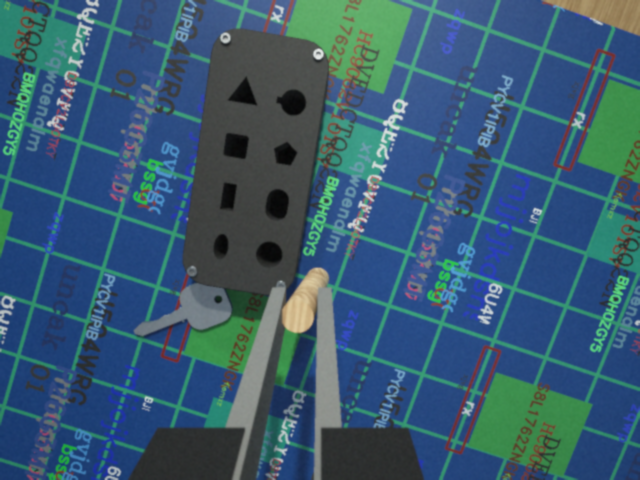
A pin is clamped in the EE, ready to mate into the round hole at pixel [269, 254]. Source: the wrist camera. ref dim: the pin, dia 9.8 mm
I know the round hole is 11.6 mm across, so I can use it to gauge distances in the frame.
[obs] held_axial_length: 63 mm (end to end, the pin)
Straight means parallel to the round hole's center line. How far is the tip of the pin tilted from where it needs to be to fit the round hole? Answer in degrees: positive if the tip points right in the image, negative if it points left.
+5.4°
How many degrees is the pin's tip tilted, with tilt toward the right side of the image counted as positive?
5.4°
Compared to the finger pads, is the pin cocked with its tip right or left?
right
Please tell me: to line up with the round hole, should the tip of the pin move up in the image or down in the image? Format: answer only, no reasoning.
up
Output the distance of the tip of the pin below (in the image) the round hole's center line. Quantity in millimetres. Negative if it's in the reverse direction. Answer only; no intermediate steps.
10.6
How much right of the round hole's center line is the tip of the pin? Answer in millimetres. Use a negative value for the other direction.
21.1
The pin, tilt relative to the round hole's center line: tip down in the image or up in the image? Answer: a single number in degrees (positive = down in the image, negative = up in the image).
0.4
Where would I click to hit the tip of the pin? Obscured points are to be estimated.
(317, 278)
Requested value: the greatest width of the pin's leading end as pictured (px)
22 px
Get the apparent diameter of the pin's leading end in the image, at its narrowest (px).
22 px
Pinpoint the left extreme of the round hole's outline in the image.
(256, 254)
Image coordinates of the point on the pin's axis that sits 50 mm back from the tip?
(302, 306)
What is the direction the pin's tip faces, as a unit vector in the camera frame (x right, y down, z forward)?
[0.09, -0.09, 0.99]
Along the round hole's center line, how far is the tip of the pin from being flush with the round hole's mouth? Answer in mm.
Unclear when looking along the axis: about 0 to 4 mm. A side view would settle it.
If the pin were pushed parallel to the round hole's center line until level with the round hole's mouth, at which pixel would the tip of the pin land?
(317, 278)
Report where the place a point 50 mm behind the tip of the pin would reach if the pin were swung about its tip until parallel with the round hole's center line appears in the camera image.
(317, 307)
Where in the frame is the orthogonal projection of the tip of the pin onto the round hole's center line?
(269, 254)
